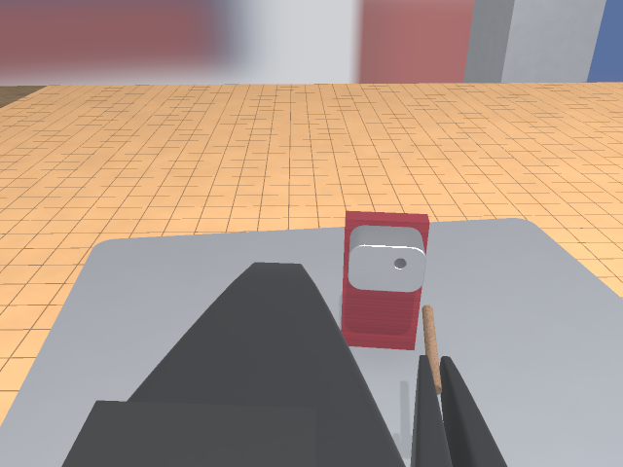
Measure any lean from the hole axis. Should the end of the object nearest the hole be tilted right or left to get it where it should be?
left

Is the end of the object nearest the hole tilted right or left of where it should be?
right

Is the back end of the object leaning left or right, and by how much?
Left, 3°

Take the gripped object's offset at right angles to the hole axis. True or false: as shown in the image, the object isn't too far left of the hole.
True
